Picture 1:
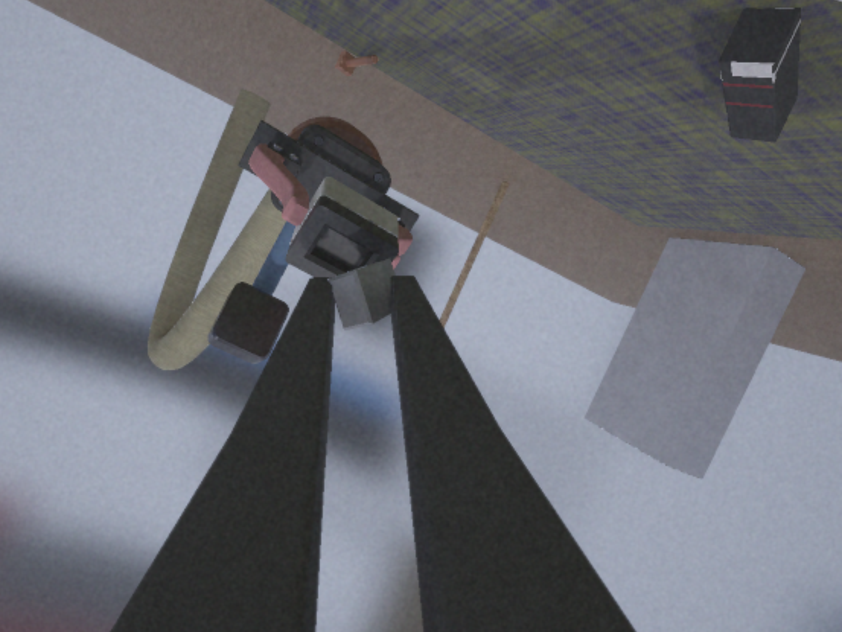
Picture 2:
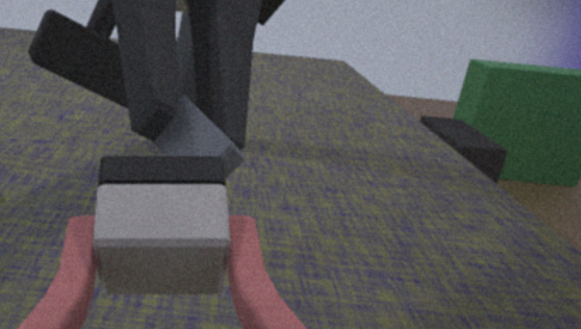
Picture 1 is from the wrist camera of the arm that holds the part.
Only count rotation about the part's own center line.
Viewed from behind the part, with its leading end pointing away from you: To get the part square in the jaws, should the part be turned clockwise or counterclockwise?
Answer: Clockwise
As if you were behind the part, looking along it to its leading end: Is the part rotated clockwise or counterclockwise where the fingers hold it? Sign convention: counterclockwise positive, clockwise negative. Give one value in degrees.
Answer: 18
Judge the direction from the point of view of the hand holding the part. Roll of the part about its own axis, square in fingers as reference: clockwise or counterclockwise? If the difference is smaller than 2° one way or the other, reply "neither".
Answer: Counterclockwise
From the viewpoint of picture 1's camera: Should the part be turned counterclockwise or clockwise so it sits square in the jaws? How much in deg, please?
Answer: Clockwise, 18°
